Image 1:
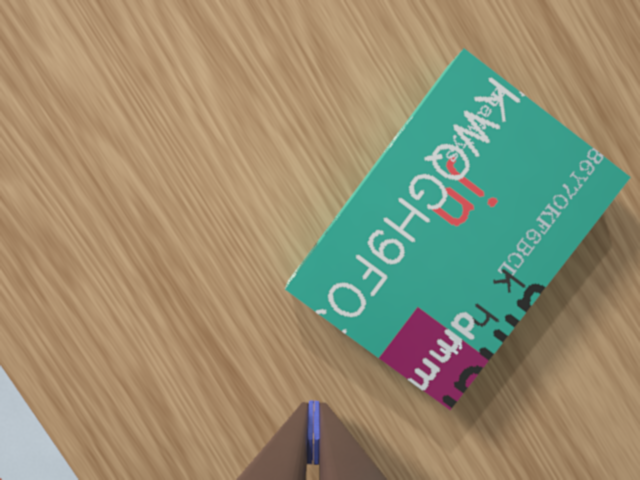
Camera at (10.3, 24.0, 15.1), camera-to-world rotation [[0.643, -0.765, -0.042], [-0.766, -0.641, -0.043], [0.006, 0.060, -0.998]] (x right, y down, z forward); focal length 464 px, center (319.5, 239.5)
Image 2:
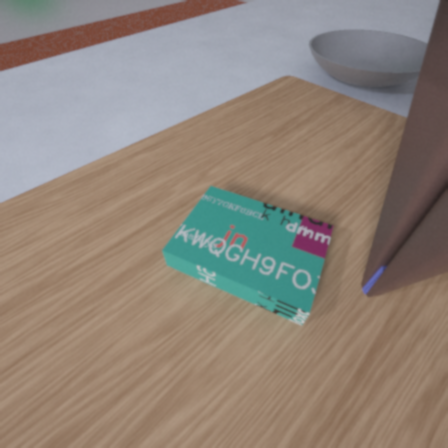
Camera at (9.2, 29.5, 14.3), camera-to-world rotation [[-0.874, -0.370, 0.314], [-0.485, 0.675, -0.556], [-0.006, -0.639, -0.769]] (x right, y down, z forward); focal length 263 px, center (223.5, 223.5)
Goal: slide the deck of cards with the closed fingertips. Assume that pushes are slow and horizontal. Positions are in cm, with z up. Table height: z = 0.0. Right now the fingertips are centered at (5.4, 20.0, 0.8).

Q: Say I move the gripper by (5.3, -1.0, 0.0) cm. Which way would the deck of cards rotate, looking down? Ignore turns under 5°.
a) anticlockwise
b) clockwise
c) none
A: a

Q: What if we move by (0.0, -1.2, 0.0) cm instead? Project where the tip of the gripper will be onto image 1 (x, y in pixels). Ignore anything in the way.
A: (343, 435)
